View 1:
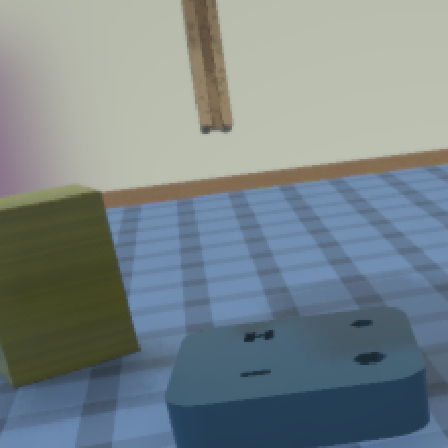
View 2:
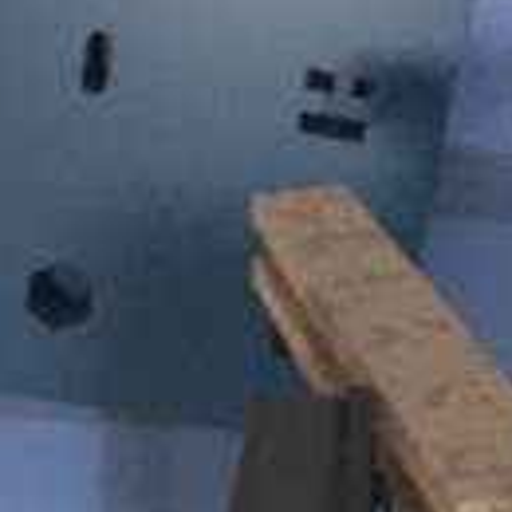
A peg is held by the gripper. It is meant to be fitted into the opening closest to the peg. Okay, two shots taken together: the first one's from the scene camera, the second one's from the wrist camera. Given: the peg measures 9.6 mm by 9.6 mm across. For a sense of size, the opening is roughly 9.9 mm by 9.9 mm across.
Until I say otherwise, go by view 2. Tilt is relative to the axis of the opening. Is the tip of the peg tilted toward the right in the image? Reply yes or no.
no
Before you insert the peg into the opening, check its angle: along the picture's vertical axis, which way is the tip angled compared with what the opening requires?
Up
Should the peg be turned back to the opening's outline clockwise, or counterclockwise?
clockwise
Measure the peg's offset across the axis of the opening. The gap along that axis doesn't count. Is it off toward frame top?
Yes
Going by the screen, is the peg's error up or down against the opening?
The error is up on the screen.
